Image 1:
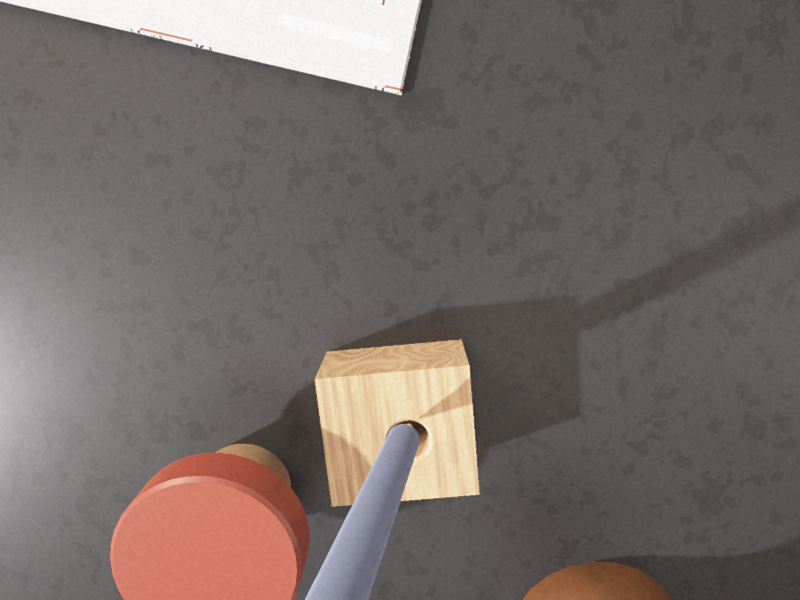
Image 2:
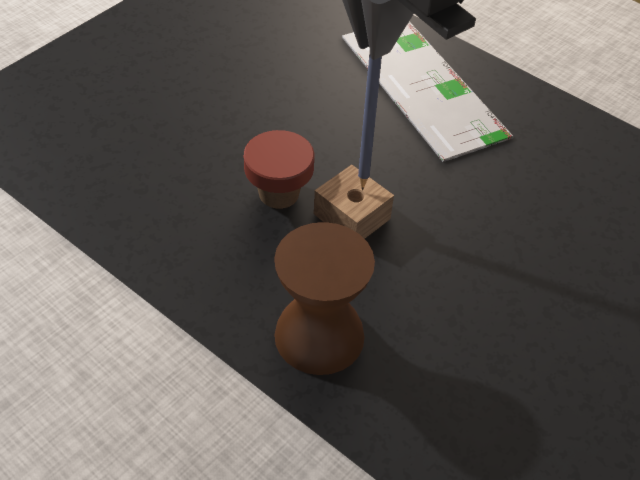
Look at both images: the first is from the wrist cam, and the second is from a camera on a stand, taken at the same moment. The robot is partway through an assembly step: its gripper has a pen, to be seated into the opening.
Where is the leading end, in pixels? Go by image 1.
(409, 424)
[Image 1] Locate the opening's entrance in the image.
(409, 440)
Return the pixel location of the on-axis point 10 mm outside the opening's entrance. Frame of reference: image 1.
(409, 459)
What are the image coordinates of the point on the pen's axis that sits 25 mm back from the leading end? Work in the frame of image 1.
(394, 460)
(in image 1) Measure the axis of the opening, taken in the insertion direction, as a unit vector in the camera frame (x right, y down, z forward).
[0.01, -0.21, 0.98]
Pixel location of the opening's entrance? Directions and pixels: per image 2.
(356, 195)
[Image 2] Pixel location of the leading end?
(362, 190)
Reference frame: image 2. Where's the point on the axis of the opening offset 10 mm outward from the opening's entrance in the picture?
(357, 184)
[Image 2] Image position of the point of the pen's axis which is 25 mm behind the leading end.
(365, 158)
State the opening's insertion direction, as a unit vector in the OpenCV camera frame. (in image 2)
[-0.04, 0.64, 0.77]
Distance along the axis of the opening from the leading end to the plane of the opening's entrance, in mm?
2.1 mm
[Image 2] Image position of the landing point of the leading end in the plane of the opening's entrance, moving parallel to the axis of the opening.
(362, 192)
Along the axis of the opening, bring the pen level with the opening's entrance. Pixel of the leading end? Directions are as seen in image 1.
(409, 421)
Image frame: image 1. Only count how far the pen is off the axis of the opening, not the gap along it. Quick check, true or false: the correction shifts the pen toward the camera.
False
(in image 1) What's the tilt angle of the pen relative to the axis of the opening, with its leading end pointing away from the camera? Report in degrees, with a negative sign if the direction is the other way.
7
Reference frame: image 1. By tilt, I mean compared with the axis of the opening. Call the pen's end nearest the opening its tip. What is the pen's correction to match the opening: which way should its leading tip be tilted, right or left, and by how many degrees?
Left, 7 degrees
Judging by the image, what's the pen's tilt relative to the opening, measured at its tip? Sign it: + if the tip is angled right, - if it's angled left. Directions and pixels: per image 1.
7°
